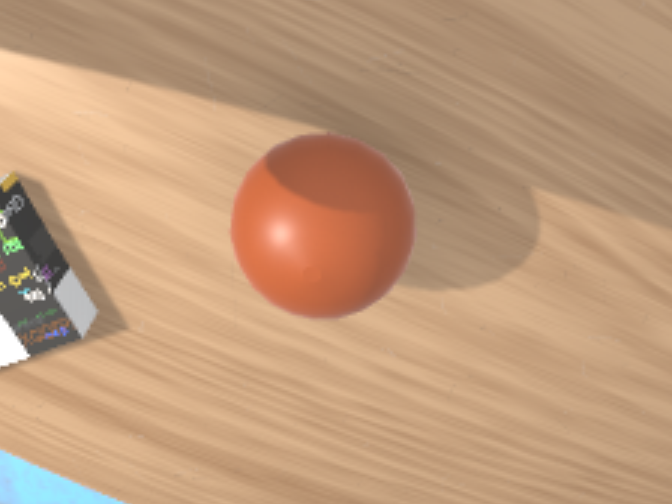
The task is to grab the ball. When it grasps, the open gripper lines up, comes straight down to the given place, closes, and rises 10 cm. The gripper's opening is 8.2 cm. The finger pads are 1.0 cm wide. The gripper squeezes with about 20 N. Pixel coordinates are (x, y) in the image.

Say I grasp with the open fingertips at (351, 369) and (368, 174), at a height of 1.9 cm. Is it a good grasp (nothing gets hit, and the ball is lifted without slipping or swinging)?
No.
